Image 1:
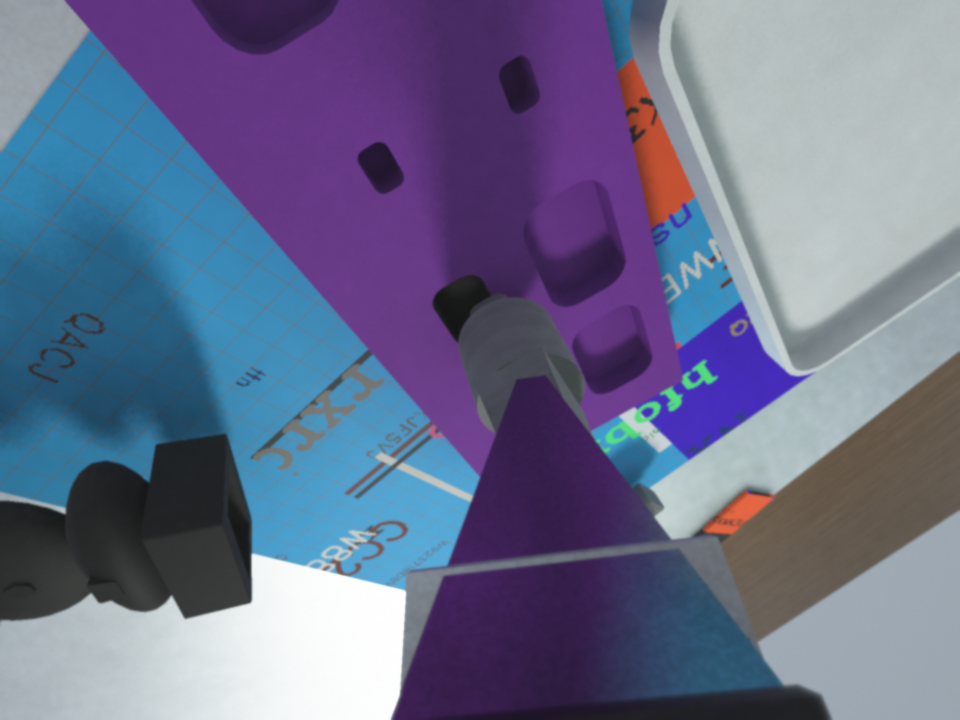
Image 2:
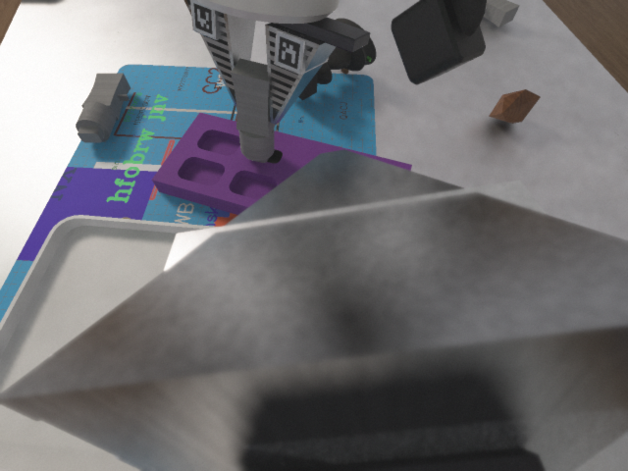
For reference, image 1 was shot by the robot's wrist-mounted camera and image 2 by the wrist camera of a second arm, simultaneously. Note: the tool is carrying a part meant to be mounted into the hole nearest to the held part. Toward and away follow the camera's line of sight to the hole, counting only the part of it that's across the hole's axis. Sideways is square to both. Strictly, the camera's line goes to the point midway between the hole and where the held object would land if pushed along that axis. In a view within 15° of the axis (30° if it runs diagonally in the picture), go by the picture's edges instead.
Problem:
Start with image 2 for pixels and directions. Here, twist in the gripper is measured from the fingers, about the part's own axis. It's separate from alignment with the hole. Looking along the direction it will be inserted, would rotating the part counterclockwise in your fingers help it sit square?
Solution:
No
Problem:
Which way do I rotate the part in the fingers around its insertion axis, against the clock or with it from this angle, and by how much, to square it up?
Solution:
With the clock, 18°
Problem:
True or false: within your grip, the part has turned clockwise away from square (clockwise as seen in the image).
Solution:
False
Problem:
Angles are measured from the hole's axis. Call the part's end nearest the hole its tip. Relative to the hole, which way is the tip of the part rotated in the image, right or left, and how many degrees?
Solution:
Left, 6 degrees
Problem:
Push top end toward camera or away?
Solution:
toward
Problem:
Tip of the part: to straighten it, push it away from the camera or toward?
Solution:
Away
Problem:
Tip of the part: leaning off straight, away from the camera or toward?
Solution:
Toward
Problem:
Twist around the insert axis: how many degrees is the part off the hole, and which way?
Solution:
4°, counterclockwise
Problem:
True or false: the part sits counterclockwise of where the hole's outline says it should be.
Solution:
True.
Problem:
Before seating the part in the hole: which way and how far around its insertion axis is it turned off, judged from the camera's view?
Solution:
counterclockwise 4°
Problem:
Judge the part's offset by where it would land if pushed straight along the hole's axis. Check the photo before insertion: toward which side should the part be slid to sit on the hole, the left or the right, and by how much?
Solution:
The right, 8.2 mm
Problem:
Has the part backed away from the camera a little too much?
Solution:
No
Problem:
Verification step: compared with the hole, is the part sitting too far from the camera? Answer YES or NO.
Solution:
NO
